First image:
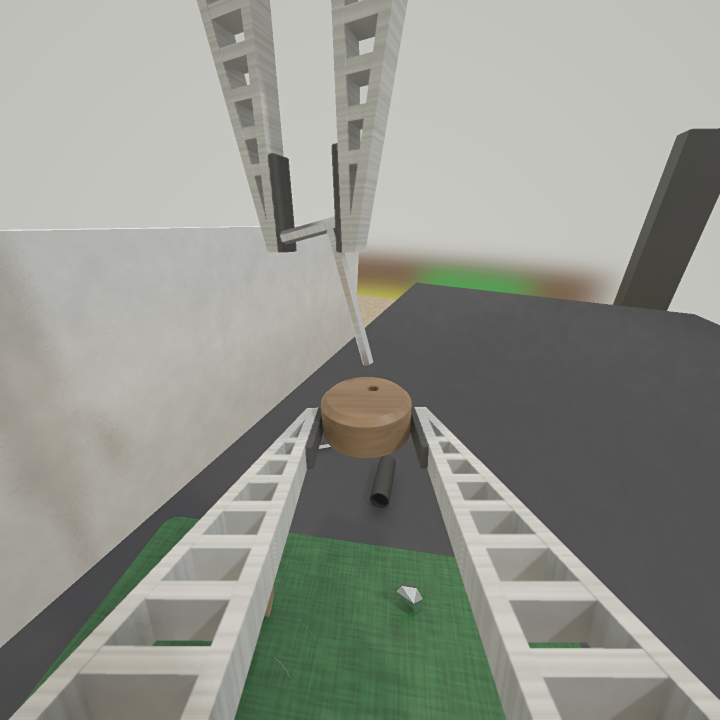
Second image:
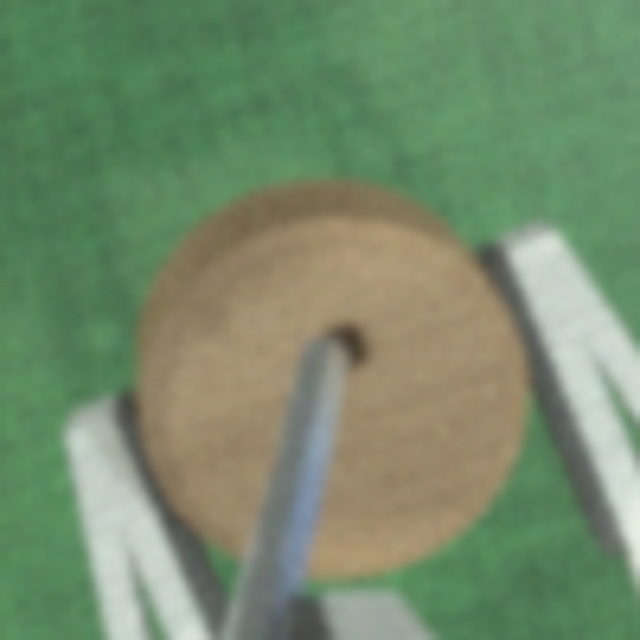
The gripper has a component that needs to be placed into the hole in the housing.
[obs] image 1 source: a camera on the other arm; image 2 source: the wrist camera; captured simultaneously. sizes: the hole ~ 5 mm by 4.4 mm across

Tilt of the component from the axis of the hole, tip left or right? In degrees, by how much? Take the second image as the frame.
right, 13°

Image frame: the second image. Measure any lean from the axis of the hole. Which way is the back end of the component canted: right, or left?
It's canted left.

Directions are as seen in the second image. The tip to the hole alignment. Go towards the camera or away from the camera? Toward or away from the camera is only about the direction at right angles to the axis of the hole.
away

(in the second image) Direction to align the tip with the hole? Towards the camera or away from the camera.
away

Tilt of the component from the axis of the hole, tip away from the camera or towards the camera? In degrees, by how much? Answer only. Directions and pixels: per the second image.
towards, 1°

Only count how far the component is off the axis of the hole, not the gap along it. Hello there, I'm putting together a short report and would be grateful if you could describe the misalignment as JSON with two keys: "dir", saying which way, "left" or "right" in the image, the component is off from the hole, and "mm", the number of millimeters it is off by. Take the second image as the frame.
{"dir": "left", "mm": 2.1}

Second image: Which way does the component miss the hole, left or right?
left

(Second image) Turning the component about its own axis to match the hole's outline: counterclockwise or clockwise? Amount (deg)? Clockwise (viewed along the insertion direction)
Can't tell exactly from this view: probably between 7° clockwise and 25° counterclockwise. A closer look or another angle would help.
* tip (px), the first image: (368, 363)
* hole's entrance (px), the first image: (372, 388)
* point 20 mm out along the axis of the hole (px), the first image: (372, 342)
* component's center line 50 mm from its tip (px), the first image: (334, 236)
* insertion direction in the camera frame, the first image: [0.03, 0.91, 0.41]
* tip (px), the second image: (322, 358)
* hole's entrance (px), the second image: (344, 349)
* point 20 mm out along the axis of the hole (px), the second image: (374, 434)
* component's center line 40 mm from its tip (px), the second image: (266, 605)
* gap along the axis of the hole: 9.5 mm
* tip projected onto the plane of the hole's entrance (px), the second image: (310, 321)
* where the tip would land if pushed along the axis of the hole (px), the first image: (368, 383)

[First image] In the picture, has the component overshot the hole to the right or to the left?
It has overshot to the left.

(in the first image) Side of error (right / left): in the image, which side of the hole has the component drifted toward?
Left
